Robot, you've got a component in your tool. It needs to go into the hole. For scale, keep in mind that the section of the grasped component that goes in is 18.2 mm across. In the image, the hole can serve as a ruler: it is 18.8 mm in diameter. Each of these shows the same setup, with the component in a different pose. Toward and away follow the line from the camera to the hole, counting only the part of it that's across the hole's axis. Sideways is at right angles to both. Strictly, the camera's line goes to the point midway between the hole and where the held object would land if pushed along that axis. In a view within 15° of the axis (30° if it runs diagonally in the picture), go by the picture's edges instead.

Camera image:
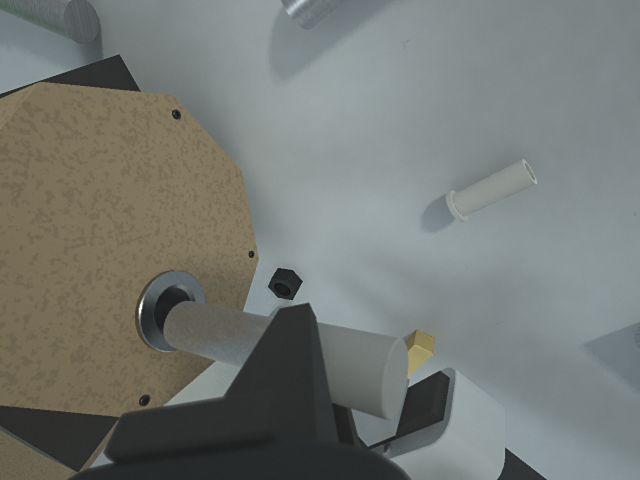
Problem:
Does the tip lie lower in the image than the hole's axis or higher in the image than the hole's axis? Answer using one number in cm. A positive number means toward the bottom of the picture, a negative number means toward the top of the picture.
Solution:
+0.50
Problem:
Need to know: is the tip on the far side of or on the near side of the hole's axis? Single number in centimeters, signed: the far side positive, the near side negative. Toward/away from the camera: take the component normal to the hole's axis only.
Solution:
-0.41
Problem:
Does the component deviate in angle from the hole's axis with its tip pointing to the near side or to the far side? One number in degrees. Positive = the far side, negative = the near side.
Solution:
+3
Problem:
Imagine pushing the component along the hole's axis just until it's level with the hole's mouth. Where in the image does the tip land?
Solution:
(165, 321)

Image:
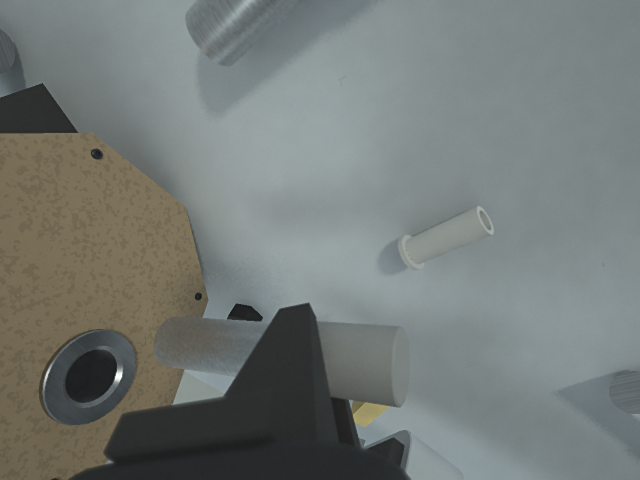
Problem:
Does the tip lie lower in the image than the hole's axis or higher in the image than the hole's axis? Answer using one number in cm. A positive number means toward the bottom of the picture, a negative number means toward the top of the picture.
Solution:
-1.65
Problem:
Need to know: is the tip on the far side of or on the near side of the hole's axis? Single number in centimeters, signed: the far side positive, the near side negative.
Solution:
+0.76
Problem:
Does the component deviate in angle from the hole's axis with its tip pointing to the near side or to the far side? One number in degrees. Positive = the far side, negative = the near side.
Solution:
0
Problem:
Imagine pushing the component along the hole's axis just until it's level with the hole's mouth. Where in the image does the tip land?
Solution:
(129, 335)

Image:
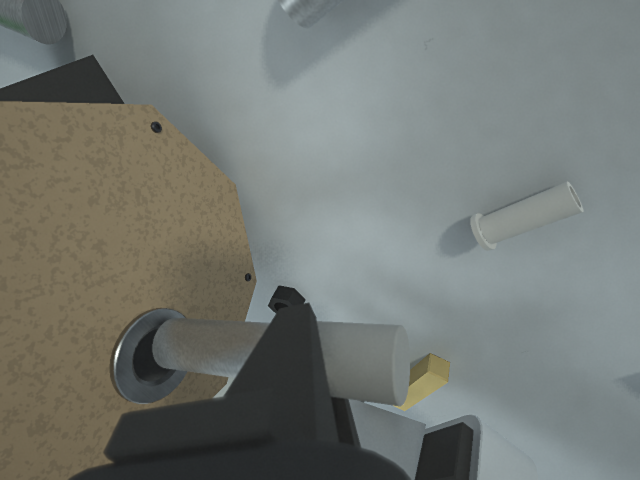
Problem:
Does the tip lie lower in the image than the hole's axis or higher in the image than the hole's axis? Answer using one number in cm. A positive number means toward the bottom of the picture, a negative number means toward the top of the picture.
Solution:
-0.50
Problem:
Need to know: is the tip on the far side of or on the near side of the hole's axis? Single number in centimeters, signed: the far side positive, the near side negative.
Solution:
+0.25
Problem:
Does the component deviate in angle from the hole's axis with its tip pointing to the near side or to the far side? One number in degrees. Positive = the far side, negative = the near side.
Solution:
-1
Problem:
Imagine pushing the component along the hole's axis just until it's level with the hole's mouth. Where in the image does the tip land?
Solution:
(169, 341)

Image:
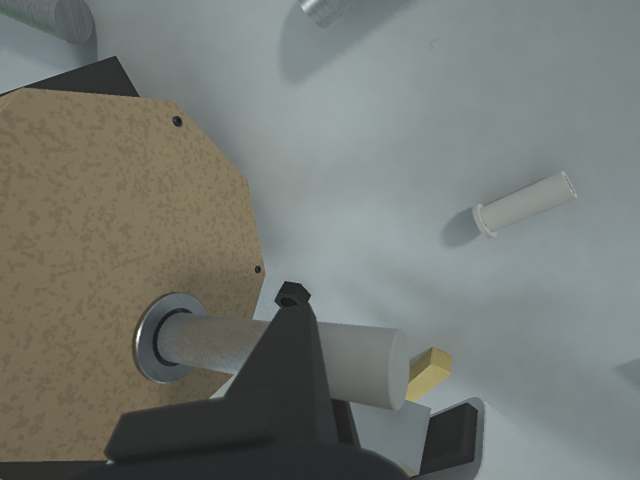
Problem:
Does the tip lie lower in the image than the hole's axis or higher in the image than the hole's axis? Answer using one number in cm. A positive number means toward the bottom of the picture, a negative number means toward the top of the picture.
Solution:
0.00
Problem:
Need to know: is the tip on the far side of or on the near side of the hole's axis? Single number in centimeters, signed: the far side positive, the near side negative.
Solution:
+0.02
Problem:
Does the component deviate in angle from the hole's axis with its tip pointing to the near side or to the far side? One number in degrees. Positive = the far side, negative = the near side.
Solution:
+1
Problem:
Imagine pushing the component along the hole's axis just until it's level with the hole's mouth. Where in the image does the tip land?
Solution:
(177, 336)

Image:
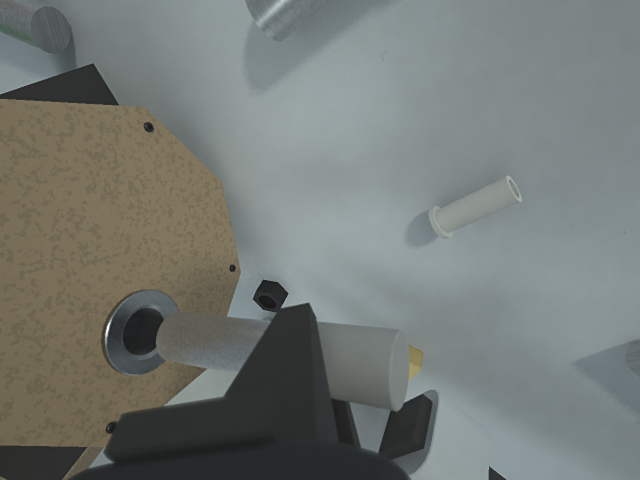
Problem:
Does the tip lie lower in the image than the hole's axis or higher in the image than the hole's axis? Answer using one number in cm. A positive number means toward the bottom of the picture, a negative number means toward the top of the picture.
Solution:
0.00
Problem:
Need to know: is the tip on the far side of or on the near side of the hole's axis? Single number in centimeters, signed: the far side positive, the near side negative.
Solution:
0.00
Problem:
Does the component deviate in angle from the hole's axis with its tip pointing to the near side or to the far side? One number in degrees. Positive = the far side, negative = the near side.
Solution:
0
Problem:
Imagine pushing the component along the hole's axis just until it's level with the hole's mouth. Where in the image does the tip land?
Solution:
(147, 331)

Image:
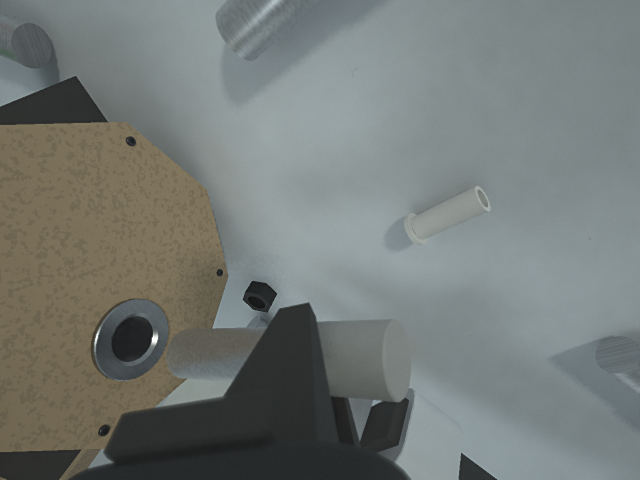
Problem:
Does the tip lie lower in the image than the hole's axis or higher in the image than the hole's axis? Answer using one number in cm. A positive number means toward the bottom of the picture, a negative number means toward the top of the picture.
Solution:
+0.19
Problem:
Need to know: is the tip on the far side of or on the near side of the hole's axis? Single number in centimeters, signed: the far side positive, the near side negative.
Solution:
+0.29
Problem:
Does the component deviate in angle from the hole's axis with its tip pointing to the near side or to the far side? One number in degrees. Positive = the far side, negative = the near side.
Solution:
+6
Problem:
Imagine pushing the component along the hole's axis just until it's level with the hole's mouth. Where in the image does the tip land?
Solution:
(139, 344)

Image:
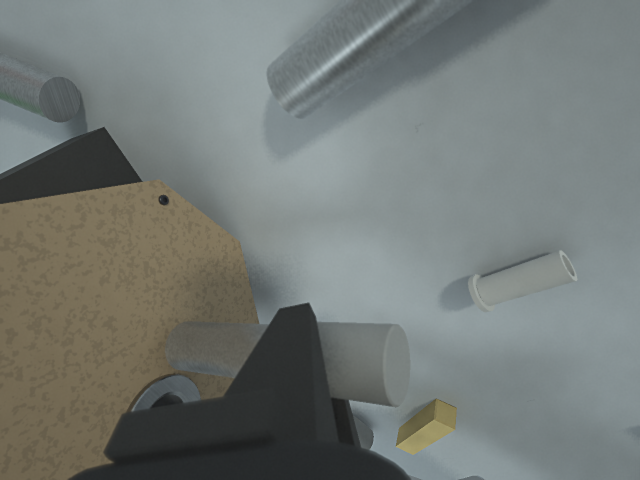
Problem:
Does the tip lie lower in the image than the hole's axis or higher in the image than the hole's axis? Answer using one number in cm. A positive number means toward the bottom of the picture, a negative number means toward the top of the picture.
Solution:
-2.71
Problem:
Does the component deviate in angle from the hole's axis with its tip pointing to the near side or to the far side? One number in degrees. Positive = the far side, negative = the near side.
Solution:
+3
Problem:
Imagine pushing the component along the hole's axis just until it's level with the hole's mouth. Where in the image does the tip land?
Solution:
(181, 344)
